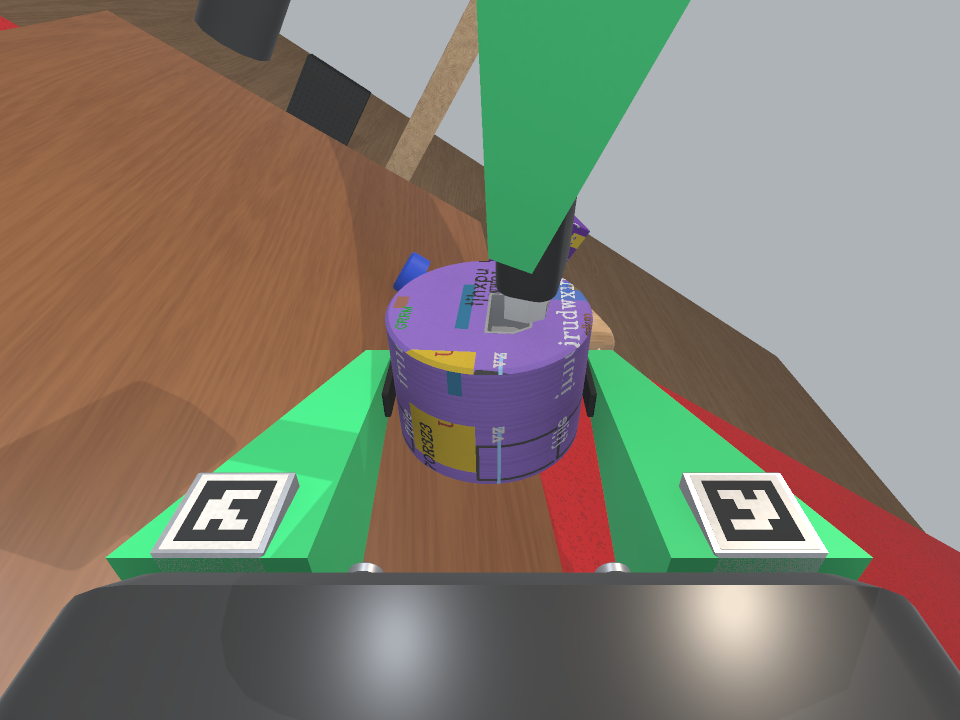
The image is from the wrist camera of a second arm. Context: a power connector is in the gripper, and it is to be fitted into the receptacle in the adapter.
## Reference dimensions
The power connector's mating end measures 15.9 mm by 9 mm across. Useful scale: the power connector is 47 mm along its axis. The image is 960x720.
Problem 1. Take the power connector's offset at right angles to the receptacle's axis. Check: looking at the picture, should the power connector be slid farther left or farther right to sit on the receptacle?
Farther left
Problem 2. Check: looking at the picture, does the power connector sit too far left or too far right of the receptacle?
Too far right
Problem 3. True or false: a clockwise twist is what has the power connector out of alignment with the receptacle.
True
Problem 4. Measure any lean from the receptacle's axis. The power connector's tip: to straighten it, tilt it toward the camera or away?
Toward, by 14°.
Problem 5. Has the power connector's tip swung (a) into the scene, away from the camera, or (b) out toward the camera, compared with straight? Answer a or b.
a
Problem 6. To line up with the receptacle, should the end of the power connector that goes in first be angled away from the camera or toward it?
toward
